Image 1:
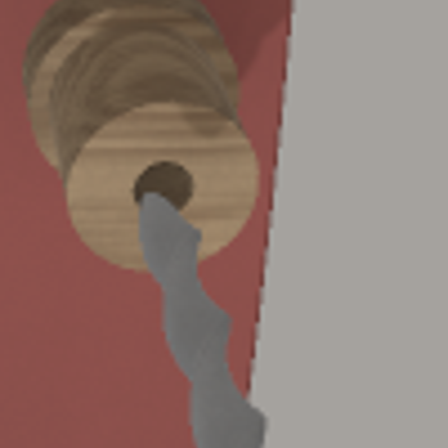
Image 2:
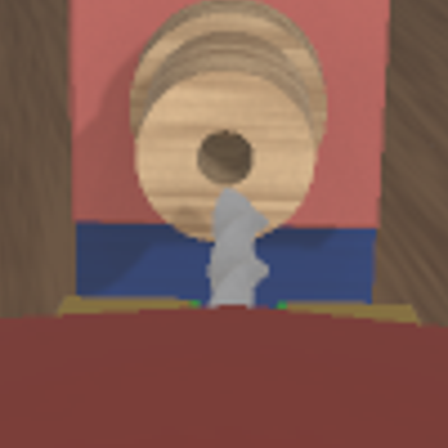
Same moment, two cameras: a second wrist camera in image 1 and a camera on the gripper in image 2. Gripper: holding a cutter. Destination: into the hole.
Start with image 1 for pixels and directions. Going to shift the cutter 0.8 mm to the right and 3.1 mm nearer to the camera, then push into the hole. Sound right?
No. That move goes the wrong way. Shift the cutter 0.8 mm to the right and 3.1 mm further from the camera. Then slide it straight in.
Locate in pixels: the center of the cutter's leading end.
(163, 213)
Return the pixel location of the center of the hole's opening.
(163, 189)
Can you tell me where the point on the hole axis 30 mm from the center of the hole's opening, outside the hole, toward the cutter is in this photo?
(219, 360)
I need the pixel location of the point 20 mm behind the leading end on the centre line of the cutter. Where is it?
(200, 331)
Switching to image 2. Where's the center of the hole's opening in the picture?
(225, 158)
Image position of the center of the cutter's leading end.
(240, 210)
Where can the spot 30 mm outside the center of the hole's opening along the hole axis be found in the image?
(220, 251)
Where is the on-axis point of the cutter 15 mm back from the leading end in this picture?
(239, 258)
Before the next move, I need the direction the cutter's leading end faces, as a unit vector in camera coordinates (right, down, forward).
[0.02, -0.34, 0.94]
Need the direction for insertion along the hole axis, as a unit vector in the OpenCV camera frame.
[0.02, -0.34, 0.94]
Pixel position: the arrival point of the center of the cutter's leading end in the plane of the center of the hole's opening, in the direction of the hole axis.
(241, 182)
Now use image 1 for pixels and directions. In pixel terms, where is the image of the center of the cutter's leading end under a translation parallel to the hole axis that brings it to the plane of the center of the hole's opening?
(147, 165)
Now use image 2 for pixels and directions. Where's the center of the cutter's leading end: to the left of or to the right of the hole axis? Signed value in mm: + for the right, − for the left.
+1.8
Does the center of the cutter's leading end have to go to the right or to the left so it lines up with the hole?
Left
